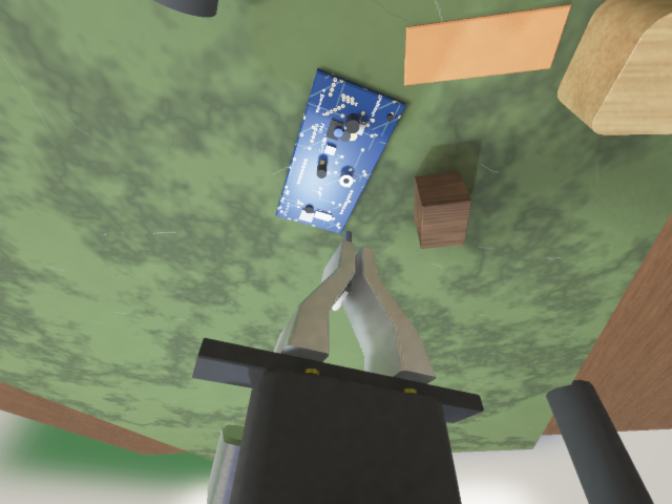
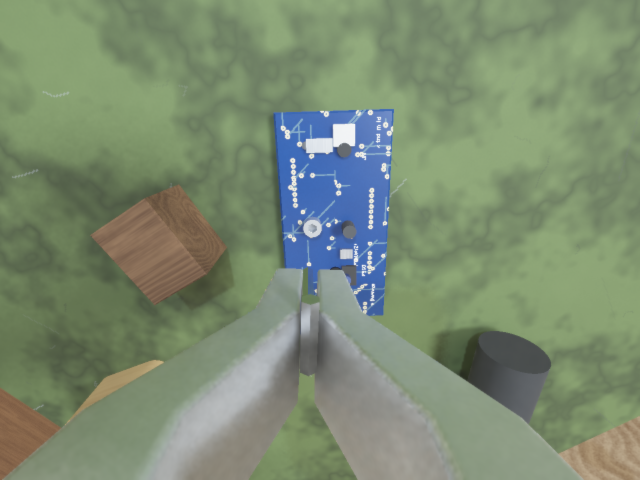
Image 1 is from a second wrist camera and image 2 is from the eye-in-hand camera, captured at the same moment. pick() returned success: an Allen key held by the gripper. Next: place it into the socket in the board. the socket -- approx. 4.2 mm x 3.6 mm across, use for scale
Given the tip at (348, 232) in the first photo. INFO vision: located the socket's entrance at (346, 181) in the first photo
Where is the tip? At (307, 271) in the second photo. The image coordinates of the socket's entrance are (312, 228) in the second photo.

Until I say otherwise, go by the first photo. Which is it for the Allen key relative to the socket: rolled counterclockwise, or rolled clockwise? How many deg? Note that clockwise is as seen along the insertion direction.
Hard to tell from this view: probably between 22.0 degrees clockwise and 8.0 degrees counterclockwise. I'd look again from closer, or from another side.
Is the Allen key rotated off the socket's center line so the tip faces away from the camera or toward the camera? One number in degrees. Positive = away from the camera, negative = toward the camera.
+0.6
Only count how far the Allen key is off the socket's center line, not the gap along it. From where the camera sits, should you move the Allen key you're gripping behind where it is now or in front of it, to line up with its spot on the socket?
In front
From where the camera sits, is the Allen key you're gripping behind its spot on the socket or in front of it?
Behind
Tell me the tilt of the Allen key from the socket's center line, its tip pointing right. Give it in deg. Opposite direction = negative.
+1.3
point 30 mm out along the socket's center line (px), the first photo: (346, 213)
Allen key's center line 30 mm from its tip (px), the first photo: (347, 279)
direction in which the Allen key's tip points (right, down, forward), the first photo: [0.05, -0.72, 0.69]
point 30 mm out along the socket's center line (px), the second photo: (311, 255)
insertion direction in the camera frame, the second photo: [-0.01, -0.35, 0.94]
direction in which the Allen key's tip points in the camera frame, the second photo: [-0.04, -0.35, 0.94]
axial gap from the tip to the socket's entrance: 0.0439 m
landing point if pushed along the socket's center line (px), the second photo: (309, 227)
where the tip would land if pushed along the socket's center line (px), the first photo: (347, 182)
